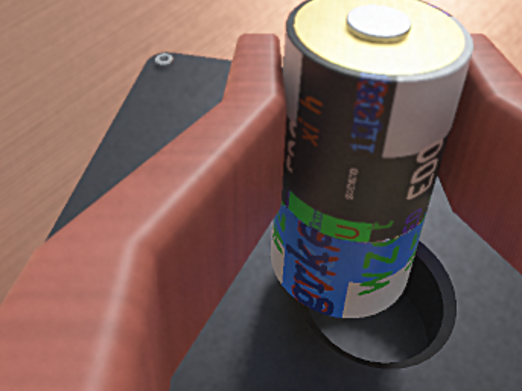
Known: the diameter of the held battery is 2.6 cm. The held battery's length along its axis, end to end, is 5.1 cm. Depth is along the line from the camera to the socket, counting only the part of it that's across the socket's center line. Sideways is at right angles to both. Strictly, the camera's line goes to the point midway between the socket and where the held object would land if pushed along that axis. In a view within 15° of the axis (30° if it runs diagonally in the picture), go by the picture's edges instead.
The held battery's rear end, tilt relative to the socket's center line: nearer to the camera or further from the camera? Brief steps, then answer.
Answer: If it were straight, the held battery would be seen about 34° from end-on
It's seen about 39° from end-on
Its rear end leans 39 - 34 = 5° further from the camera, so its tip points nearer to the camera
Final answer: further
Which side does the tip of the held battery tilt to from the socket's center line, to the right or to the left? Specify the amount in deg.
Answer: right, 1 degree
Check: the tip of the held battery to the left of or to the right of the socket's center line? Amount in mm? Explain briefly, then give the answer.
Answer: Tip at [338, 256], socket at [374, 286]
Gap along the axis ≈ 8.2 mm
Pushed straight in, it lands at [333, 280]
Its miss has a component of 40.8 px to the left
Scale that way ≈ 5.24 px/mm
Offset = 40.8 / 5.24 = 7.8 mm
Final answer: left, 7.8 mm
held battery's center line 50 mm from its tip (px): [377, 27]
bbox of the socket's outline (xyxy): [304, 228, 445, 357]
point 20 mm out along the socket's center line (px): [391, 224]
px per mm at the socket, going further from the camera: 4.5
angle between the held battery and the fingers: 90 degrees
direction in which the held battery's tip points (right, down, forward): [-0.02, 0.83, 0.55]
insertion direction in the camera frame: [-0.01, 0.78, 0.62]
